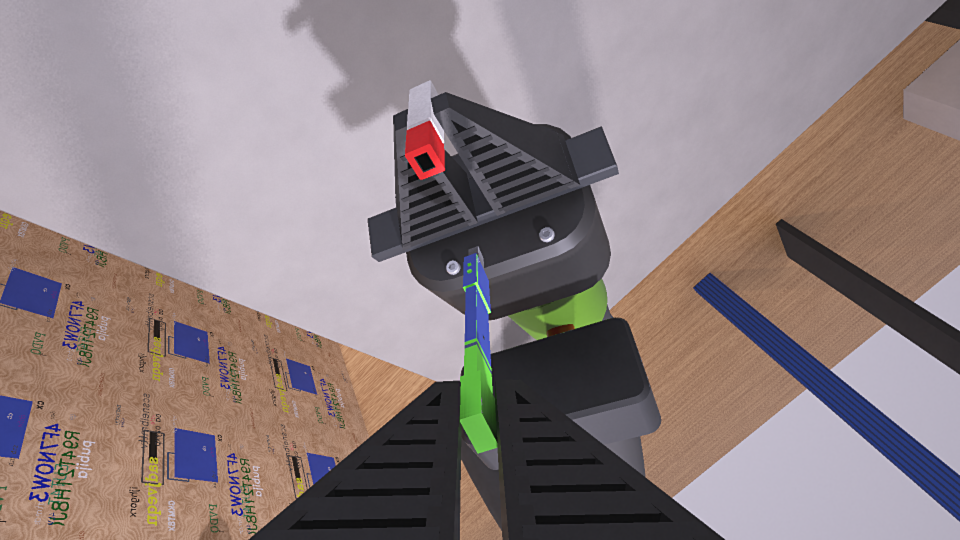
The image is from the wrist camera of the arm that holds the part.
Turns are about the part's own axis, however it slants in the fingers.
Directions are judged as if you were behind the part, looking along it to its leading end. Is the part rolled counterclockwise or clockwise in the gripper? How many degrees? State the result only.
21° counterclockwise
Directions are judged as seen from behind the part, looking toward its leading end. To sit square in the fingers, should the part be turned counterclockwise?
No
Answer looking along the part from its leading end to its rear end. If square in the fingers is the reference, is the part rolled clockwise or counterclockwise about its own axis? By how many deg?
21° clockwise
